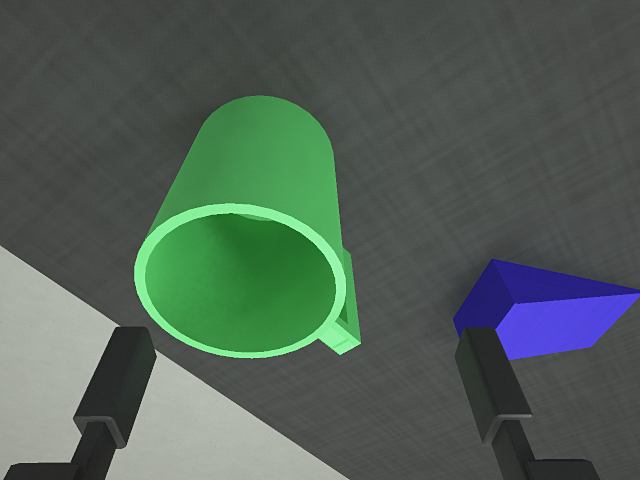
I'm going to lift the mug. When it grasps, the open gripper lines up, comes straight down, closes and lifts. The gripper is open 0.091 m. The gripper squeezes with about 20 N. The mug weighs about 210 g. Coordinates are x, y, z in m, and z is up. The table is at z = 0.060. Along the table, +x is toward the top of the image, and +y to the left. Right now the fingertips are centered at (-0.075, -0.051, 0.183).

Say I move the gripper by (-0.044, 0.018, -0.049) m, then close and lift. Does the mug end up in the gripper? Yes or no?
Yes

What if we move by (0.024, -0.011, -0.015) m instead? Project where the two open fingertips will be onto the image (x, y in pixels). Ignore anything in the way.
(187, 245) and (496, 247)

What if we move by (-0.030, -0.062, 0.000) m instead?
(357, 398) and (620, 397)

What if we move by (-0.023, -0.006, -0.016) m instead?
(197, 349) and (449, 349)

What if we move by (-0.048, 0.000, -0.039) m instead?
(204, 343) and (413, 343)

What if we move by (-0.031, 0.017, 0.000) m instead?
(124, 403) and (392, 402)

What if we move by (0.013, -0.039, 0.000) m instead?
(281, 309) and (601, 310)

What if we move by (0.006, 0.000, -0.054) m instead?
(189, 221) and (423, 222)
